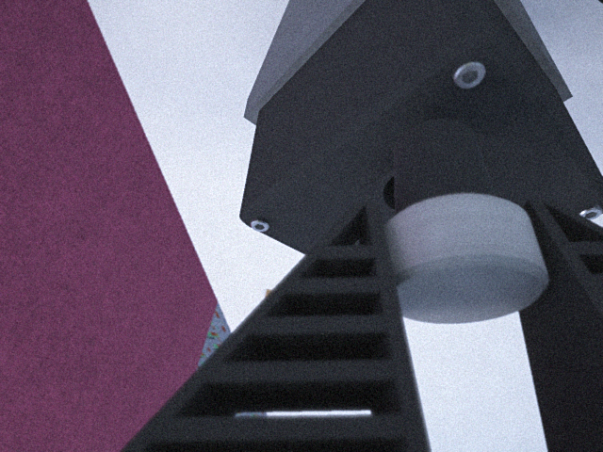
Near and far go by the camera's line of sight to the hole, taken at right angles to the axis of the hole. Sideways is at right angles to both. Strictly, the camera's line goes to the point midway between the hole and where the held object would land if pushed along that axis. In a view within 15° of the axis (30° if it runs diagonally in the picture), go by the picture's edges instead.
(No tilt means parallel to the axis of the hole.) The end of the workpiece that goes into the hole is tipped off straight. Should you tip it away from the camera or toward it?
away
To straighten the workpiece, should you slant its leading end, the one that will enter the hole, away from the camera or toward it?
away
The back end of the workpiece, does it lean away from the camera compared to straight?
Yes
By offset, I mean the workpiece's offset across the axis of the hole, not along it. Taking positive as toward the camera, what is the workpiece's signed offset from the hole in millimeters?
+15 mm
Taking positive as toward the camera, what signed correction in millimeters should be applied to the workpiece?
-15 mm
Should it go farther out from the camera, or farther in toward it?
Farther out from the camera, 15 mm.
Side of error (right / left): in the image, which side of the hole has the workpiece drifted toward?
Right
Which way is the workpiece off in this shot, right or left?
It's off to the right.
